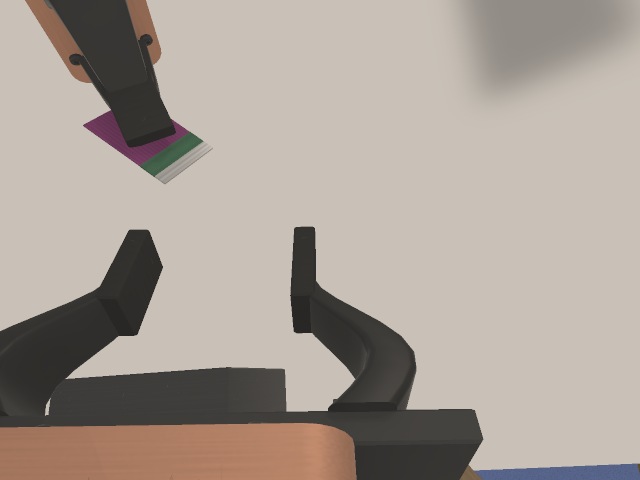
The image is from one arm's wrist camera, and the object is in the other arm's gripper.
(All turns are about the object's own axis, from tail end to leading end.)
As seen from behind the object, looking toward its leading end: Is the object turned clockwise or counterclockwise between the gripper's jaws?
Counterclockwise
